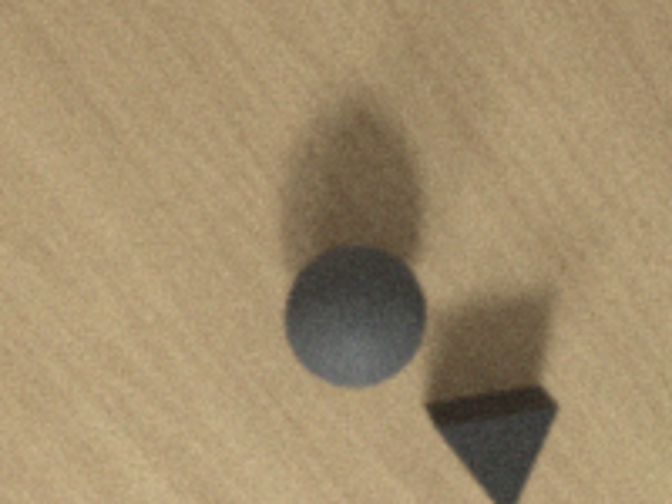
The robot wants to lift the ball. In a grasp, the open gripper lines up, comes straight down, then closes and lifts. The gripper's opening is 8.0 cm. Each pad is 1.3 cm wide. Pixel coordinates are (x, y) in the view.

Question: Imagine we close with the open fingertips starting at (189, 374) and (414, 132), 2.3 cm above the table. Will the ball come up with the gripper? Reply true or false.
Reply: false
